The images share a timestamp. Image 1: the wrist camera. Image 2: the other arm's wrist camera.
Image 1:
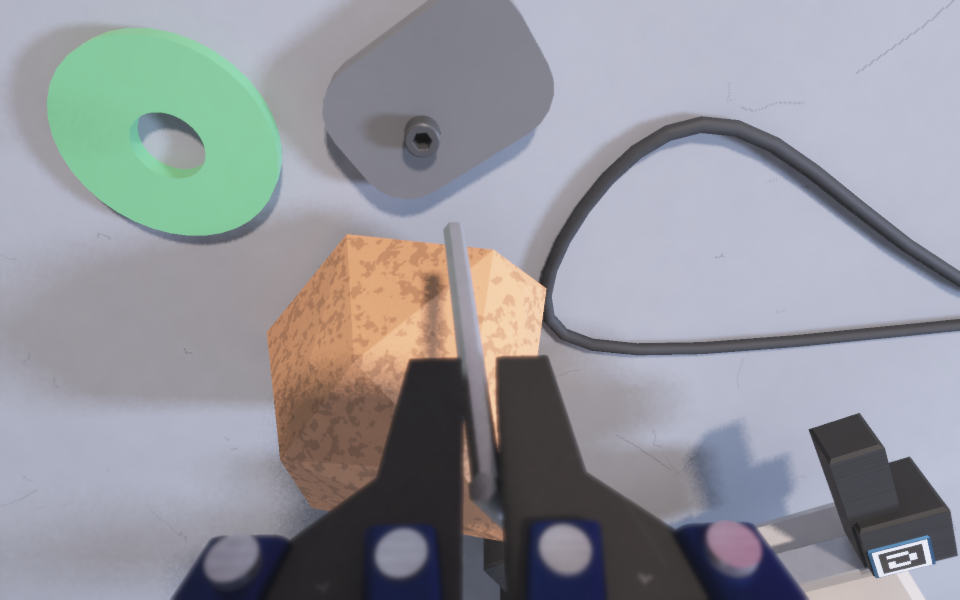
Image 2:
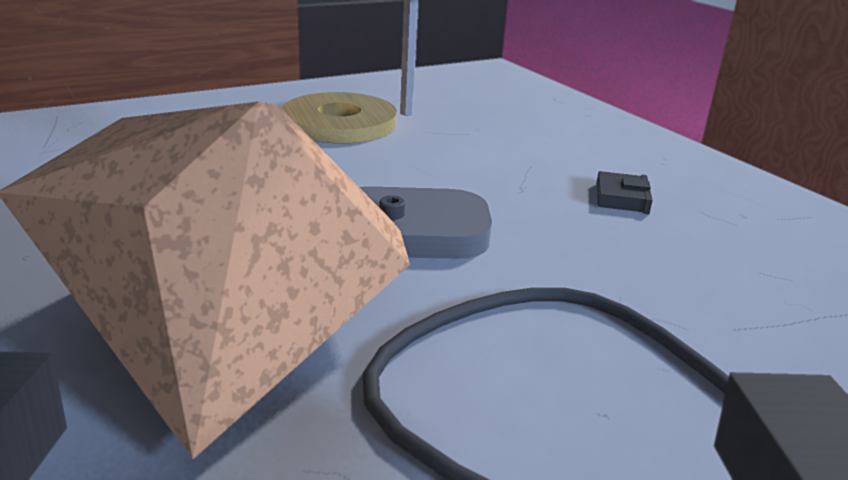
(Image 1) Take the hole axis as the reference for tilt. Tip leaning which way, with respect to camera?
Toward the camera.
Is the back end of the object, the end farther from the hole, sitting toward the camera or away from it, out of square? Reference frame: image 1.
Away from it
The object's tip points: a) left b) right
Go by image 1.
a
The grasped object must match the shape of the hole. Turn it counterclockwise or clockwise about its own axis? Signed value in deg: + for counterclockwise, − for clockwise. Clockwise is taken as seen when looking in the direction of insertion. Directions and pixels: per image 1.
8
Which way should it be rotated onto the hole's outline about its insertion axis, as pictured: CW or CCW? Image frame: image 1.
CCW
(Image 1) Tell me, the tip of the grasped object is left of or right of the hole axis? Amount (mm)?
right, 5.9 mm
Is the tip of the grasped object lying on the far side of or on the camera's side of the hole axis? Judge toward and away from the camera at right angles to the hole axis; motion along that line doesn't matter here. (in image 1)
far side
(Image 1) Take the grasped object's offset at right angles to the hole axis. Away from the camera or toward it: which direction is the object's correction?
Toward the camera.
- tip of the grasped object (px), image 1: x=453, y=228
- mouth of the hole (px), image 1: x=422, y=141
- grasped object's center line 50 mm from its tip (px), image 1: x=487, y=482
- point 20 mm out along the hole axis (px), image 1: x=420, y=186
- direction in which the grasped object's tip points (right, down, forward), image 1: [-0.11, -0.69, 0.71]
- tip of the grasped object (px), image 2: x=406, y=113
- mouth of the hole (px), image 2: x=392, y=200
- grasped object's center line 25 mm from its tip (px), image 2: x=410, y=23
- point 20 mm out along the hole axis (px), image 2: x=394, y=137
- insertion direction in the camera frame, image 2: [-0.05, 0.88, 0.48]
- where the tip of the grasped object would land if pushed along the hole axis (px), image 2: x=402, y=209
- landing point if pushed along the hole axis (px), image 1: x=449, y=156
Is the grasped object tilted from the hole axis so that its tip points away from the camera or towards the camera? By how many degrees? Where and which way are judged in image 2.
away, 5°
